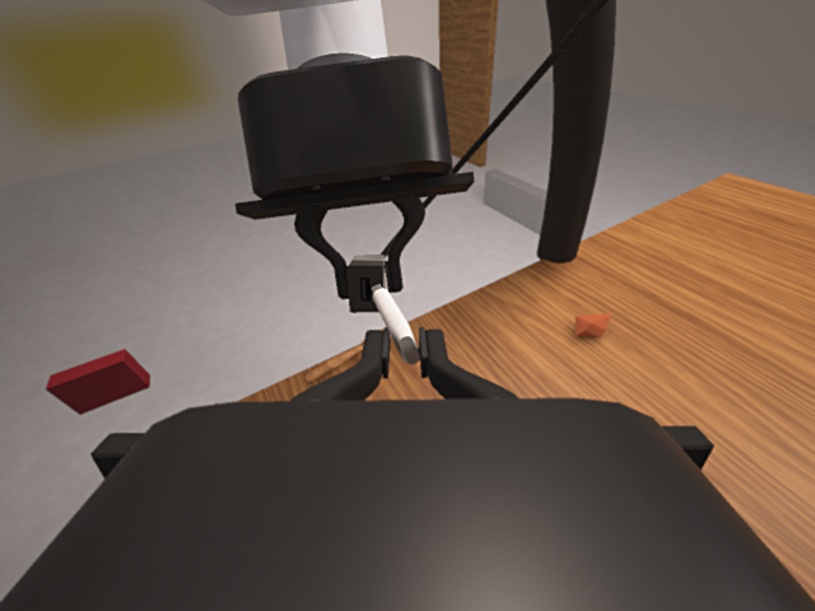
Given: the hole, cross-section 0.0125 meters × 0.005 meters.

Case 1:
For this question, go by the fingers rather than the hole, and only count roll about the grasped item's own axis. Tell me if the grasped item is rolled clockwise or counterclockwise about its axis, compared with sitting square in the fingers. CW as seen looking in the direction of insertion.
Counterclockwise
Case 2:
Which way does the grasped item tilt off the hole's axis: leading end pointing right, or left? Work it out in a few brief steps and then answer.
Leading end at (380, 296)
50 mm back along its center line: (409, 350)
If it were straight, that would be at (370, 341)
The difference has a component of 40.8 px right
At about 2.96 px/mm, that's 40.8 / 2.96 = 13.8 mm
Its rear end leans asin(13.8 / 50) = 16° that way, so its leading end points left
Answer: Left
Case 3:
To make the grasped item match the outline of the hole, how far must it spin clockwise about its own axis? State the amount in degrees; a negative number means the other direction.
21
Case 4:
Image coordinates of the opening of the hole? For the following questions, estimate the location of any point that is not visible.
(365, 289)
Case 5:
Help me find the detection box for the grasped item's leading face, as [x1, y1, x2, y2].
[370, 283, 388, 308]
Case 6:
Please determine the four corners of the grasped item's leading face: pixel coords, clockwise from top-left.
(370, 287), (379, 283), (388, 304), (380, 308)
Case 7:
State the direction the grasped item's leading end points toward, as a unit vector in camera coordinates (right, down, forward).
[-0.27, -0.36, 0.89]
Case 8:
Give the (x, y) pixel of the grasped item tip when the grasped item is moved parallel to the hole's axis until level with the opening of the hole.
(381, 289)
